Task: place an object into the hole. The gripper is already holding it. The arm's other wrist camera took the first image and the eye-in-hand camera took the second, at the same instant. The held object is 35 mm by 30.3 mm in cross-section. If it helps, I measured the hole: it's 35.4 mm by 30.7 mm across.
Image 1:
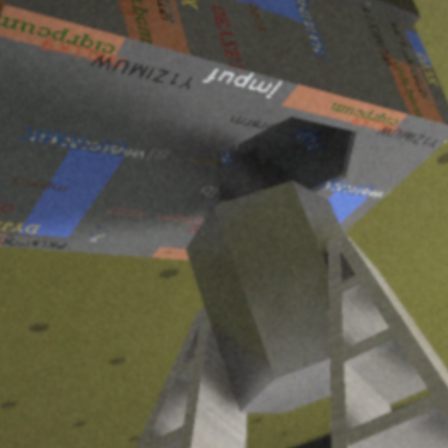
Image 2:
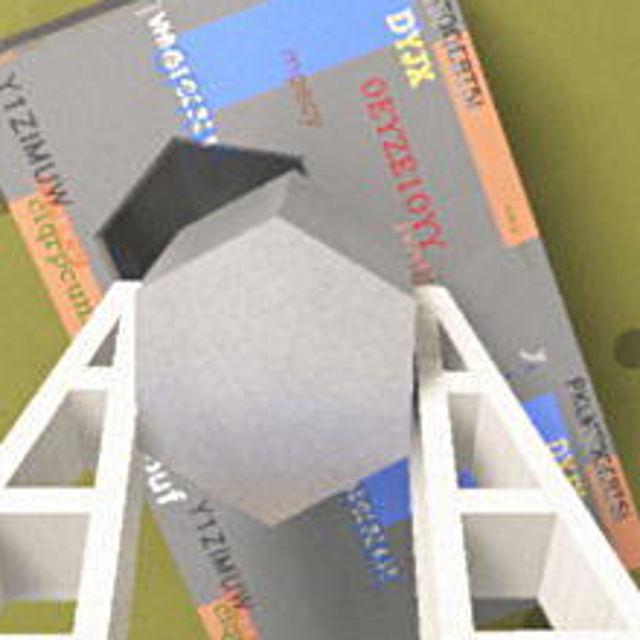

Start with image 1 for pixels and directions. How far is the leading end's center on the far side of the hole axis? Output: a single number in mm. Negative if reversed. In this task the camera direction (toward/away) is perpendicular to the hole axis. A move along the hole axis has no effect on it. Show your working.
Image 1: leading end at [259, 224], hole at [286, 166]
Image 2: leading end at [291, 296], hole at [224, 255]
Let g be the gap along the axis, d the offset away from image 1's camera, and s the offset to the right in image 1
s ≈ -9.9 mm
In image 1 it looks 10.7 mm out along the axis: 0.84 g + 0.54 d + 0.02 s = 10.7
In image 2 it looks 3.6 mm out along the axis: 0.27 g - 0.93 d - 0.24 s = 3.6
Solving: g = 11.6 mm, d = 2.1 mm
So: 2.1
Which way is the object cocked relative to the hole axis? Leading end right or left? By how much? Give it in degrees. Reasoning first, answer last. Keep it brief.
Leading end at [259, 224]
30 mm back along its center line: [303, 341]
If it were straight, that would be at [293, 342]
The difference has a component of 10.0 px right
At about 4.67 px/mm, that's 10.0 / 4.67 = 2.1 mm
Its tail end leans asin(2.1 / 30) = 4° that way, so its leading end points left
So: left, 4°
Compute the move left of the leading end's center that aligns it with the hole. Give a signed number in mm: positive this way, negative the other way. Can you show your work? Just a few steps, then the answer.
Leading end at [259, 224], hole at [286, 166]
Gap along the axis ≈ 11.6 mm
Pushed straight in, it lands at [247, 183]
Its miss has a component of 41.9 px left
Scale that way ≈ 4.25 px/mm
Offset = 41.9 / 4.25 = 9.9 mm
So: -9.9
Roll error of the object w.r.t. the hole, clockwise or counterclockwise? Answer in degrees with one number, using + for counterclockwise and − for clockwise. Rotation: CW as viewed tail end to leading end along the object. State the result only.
-22
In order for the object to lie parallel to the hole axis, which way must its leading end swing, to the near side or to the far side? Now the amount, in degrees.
far side, 3°
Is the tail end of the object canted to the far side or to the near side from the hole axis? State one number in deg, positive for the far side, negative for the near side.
3
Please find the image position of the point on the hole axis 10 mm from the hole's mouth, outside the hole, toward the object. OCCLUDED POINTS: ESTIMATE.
[297, 202]
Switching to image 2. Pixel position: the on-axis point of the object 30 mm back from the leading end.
[278, 352]
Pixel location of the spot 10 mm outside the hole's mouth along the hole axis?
[219, 275]
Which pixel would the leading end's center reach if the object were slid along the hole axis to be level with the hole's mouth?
[291, 272]
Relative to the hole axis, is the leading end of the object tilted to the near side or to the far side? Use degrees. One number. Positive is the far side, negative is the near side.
4
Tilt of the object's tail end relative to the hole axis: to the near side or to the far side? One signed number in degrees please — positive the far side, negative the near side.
-4
